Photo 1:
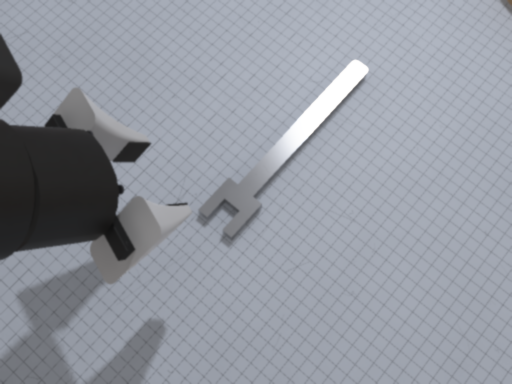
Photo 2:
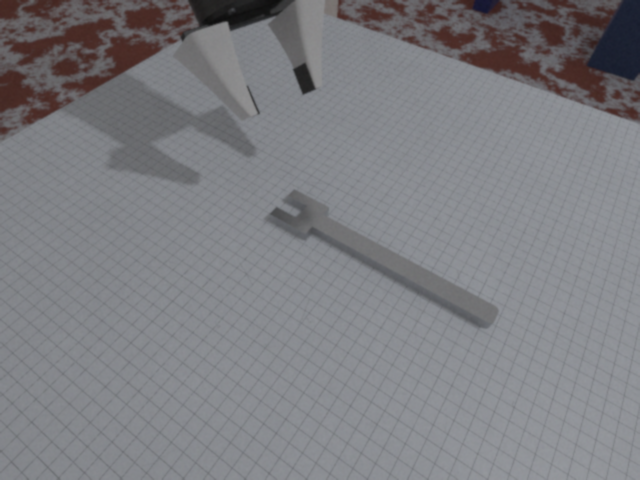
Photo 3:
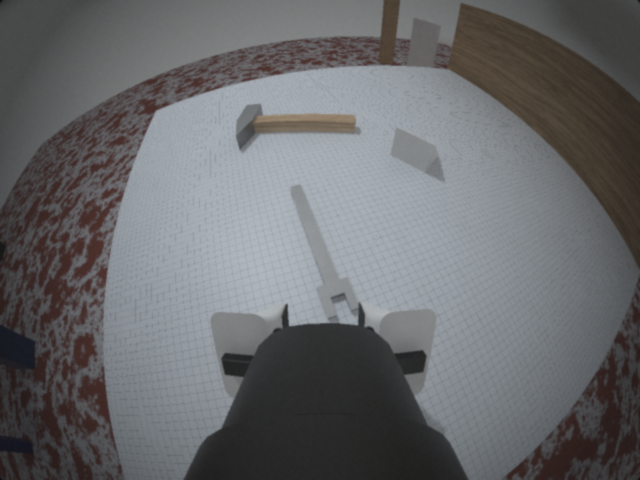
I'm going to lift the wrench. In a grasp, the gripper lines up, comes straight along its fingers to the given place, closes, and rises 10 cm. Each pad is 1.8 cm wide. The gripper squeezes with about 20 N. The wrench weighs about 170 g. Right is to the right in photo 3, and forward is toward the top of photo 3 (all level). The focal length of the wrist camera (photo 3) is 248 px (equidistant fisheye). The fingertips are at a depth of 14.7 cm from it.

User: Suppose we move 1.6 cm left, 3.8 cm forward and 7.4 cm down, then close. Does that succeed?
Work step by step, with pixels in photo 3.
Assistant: Open fingertips: [283, 298] and [328, 298]
Their height above the table: -0.1 cm
Way in: a finger hits the wrench at [330, 314].
Answer: No.

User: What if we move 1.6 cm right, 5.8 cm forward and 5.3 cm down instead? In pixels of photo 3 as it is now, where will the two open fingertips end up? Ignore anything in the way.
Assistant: [316, 269] and [363, 268]

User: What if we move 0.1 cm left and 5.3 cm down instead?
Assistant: [295, 333] and [348, 332]

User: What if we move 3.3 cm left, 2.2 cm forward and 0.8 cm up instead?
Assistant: [239, 278] and [305, 278]

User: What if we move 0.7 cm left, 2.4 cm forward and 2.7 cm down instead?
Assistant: [285, 295] and [342, 294]
